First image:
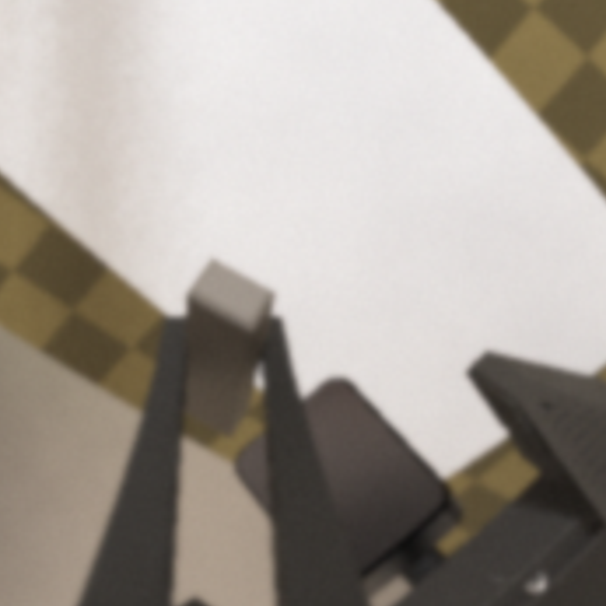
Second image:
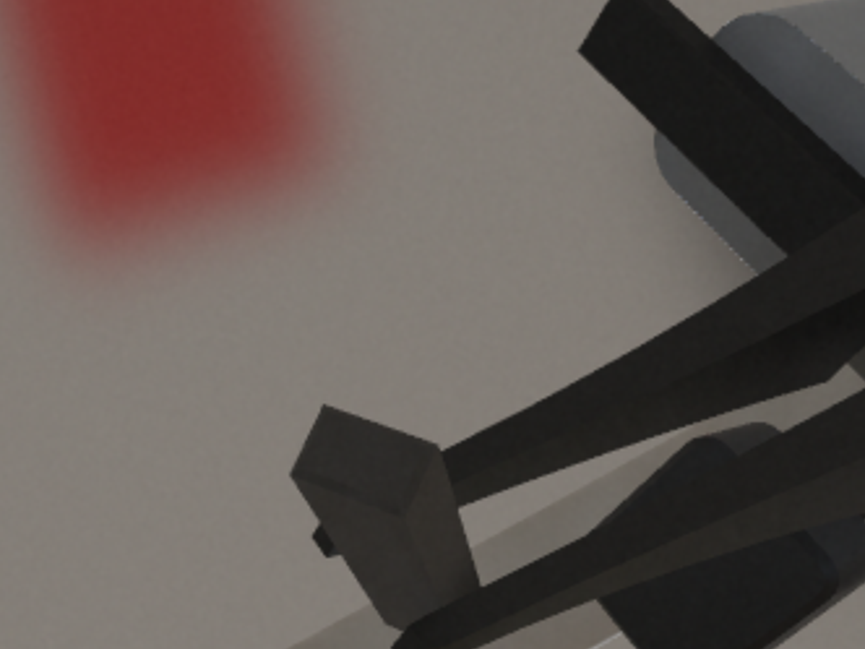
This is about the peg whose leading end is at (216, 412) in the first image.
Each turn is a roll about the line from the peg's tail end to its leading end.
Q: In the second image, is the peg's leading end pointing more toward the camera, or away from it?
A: toward

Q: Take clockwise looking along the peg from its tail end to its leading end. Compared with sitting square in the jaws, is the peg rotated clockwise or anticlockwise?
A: clockwise

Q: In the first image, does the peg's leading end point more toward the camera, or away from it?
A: away

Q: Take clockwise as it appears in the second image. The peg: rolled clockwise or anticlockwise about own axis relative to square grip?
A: anticlockwise
